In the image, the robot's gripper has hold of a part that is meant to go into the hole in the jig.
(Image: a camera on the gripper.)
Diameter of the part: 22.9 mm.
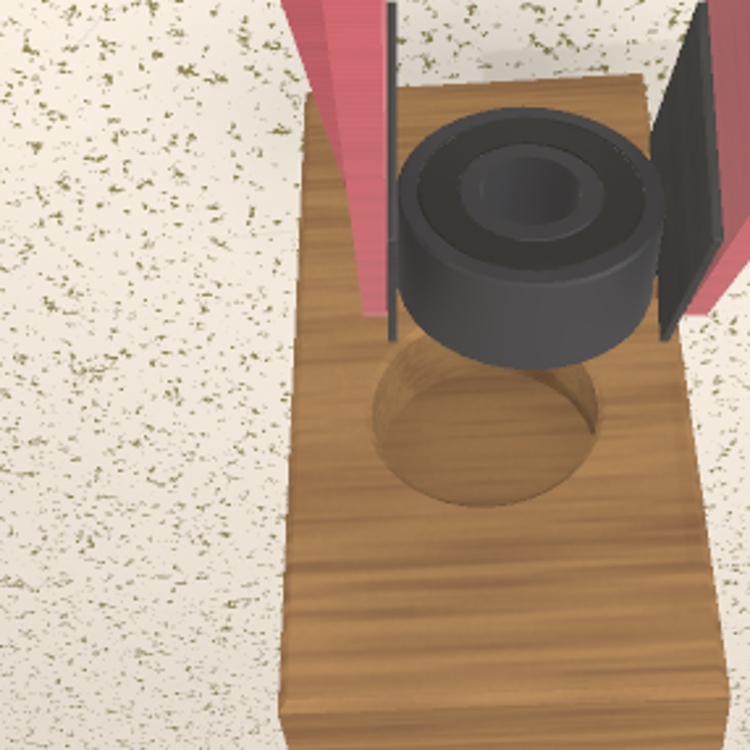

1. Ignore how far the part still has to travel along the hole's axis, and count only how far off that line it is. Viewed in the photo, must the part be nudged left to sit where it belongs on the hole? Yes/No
Yes
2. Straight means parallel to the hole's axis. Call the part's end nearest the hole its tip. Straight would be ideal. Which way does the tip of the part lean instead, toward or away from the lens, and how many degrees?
Toward the lens, 5.4°
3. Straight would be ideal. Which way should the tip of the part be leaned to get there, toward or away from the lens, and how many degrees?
Away from the lens, 5.4°
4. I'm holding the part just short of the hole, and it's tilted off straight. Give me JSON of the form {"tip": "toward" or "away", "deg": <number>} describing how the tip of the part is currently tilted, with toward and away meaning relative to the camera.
{"tip": "toward", "deg": 5.4}
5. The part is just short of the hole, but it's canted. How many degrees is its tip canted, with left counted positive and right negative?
+4.3°
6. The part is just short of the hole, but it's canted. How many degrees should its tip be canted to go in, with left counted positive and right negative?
-4.3°
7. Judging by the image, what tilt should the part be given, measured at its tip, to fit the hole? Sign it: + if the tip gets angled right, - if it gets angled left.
4.3°
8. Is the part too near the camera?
Yes
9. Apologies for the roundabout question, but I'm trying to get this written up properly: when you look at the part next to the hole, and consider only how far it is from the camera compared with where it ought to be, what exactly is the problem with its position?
It's too close to the camera
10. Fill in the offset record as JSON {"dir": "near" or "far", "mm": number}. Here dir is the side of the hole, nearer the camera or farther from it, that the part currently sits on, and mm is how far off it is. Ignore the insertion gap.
{"dir": "near", "mm": 5}
